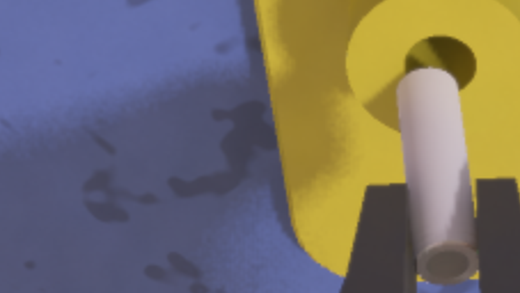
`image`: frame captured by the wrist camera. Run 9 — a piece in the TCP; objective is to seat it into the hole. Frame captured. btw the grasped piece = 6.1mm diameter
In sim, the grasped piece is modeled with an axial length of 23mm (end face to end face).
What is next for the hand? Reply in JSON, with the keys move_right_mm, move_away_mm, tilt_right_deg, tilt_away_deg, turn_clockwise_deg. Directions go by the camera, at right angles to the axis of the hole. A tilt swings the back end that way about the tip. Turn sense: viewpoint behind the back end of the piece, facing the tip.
{"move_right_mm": 1.3, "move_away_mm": -2.6, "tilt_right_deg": -5, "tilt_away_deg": -6, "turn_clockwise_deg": 0}
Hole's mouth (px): (440, 65)
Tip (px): (427, 91)
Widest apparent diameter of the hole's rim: 73 px
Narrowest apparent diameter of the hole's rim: 60 px
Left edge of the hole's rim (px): (403, 66)
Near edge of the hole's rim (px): (440, 35)
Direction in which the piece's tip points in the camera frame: [-0.12, -0.73, 0.67]
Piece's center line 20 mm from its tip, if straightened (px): (427, 222)
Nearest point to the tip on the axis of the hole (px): (440, 69)
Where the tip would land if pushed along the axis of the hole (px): (427, 87)
